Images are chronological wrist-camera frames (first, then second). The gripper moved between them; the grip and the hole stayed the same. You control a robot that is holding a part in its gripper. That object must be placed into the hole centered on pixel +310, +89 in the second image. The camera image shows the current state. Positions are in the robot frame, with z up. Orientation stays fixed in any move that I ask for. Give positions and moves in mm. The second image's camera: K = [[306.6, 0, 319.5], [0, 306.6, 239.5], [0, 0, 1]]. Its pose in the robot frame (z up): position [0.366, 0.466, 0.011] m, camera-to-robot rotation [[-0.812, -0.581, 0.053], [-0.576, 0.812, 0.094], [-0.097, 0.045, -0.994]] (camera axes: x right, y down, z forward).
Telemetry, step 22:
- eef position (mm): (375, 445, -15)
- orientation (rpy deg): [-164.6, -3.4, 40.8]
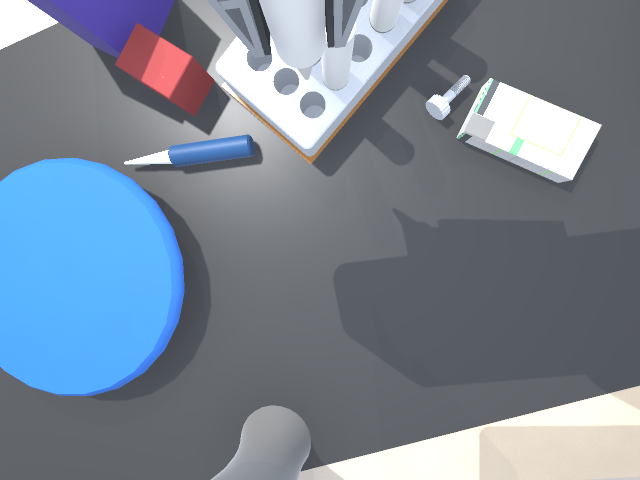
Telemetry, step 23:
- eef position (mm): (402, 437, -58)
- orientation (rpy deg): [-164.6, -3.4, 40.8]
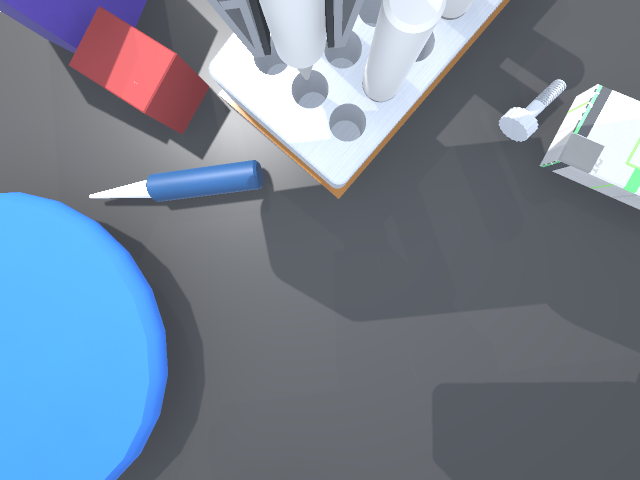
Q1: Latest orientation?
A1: [-164.6, -3.4, 40.8]
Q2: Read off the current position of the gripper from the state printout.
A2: (402, 437, -58)
